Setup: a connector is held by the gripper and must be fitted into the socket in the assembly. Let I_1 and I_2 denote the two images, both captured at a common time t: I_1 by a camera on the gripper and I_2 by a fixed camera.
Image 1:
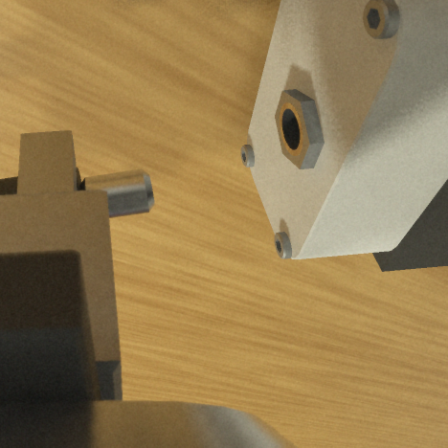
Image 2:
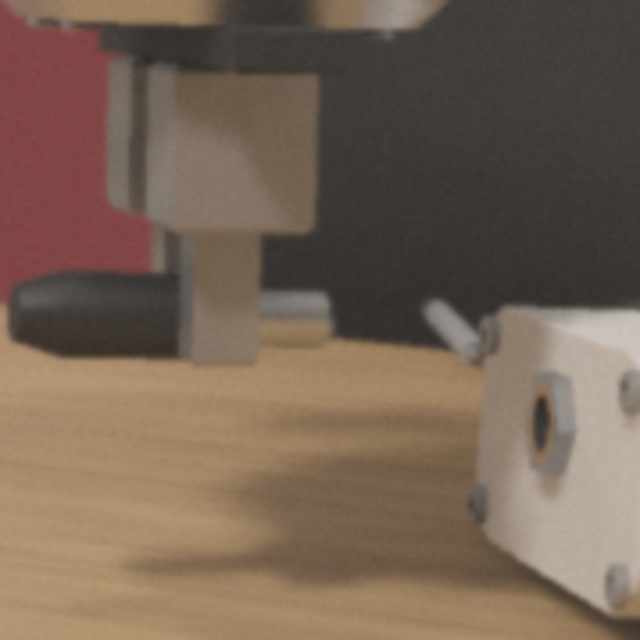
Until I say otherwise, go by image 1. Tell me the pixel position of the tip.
[151, 189]
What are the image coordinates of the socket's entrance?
[290, 129]
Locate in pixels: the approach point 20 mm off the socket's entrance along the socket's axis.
[200, 138]
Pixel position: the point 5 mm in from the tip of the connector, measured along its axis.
[126, 193]
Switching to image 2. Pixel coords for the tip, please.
[328, 320]
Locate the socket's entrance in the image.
[541, 423]
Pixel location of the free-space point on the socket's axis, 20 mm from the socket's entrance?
[416, 421]
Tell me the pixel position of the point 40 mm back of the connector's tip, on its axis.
[66, 313]
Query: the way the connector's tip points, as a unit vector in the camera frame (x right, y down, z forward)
[0.87, 0.06, 0.48]
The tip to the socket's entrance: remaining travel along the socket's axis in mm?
33.8 mm
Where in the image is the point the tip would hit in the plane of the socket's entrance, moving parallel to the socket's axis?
[539, 327]
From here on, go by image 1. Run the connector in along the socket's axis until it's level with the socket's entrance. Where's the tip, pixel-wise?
[323, 172]
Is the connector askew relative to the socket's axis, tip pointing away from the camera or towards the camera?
Towards
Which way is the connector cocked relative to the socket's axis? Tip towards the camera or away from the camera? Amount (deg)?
Towards, 4°
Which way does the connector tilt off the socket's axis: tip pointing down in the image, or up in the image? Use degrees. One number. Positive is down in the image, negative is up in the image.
-3
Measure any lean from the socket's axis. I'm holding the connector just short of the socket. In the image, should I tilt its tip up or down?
Down
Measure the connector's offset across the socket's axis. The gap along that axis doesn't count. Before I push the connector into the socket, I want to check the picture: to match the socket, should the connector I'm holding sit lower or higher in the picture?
higher
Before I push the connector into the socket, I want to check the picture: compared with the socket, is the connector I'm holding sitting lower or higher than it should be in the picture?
lower
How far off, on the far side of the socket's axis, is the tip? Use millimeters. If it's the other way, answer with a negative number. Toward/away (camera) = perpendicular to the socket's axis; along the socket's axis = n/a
-12.1
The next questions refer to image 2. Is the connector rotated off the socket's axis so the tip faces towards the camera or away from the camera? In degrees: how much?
Away, 5°
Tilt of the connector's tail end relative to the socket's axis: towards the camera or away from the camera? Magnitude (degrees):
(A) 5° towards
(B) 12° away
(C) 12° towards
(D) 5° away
A
